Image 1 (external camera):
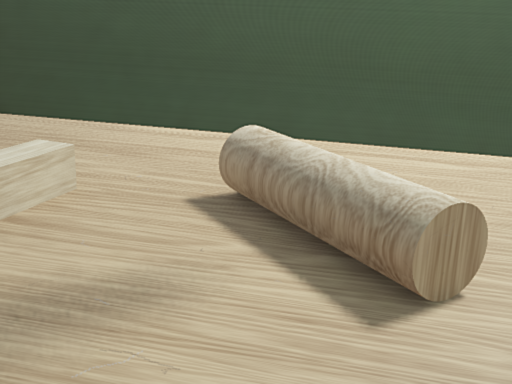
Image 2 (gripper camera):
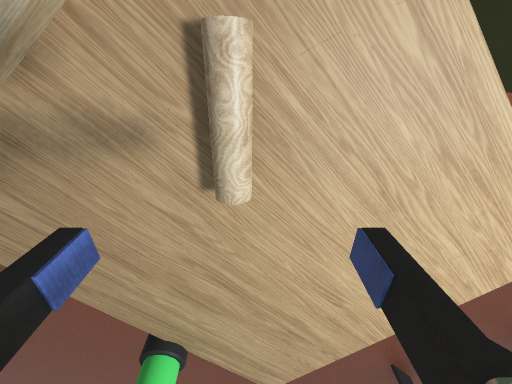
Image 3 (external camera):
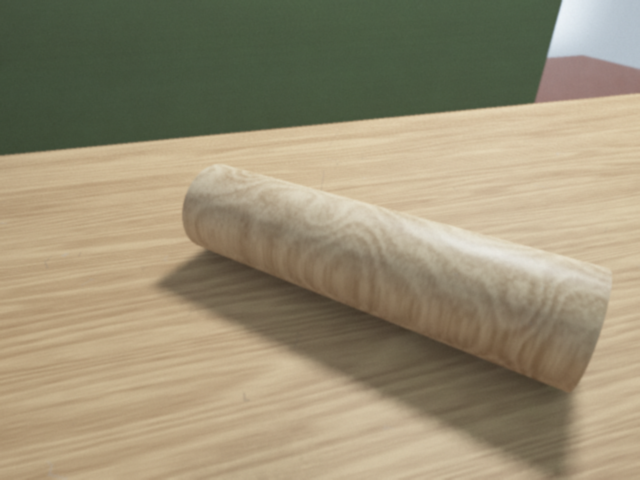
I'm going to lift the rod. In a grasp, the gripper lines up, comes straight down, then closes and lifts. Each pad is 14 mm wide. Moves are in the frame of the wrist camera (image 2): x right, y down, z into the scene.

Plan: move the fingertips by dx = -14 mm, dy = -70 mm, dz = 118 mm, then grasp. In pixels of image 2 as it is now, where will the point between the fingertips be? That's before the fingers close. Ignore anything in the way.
(228, 135)

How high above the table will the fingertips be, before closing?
44 mm

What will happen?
The fingers miss it, and close on air.
